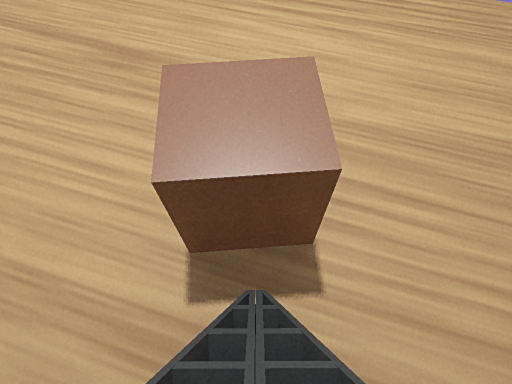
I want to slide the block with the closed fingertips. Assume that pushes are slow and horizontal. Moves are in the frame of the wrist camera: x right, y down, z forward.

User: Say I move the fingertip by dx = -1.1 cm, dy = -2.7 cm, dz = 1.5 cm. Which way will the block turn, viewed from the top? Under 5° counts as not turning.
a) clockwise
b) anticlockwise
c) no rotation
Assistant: a
